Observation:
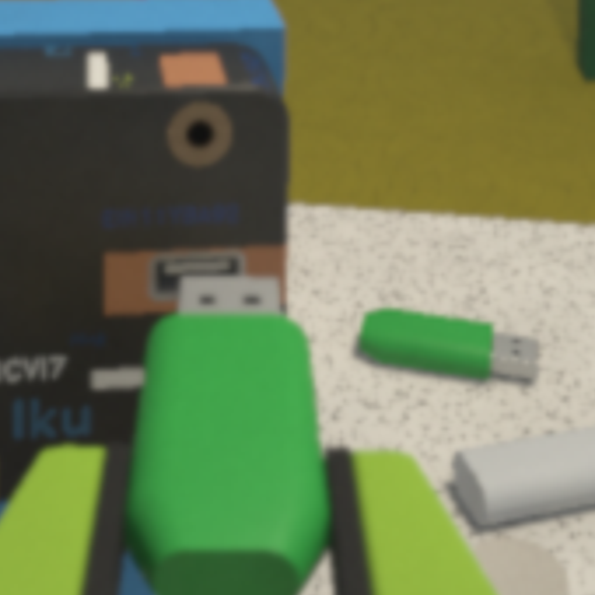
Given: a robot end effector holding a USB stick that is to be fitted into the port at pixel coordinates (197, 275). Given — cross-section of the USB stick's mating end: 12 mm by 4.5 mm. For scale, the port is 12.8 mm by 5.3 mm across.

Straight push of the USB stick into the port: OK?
No. Tilt the USB stick's tail end 7° right and 3° away from the camera, pivoting on its leading end. Move the USB stick 3.7 mm left and 14.9 mm away from the camera. Then push it straight in.
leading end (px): (229, 294)
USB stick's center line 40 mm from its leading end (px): (227, 525)
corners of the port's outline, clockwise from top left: (155, 260), (239, 256), (238, 290), (154, 294)
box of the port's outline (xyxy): [154, 256, 239, 294]
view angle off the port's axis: 29°
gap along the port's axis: 33.0 mm
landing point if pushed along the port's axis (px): (201, 175)
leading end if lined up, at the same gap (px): (224, 416)
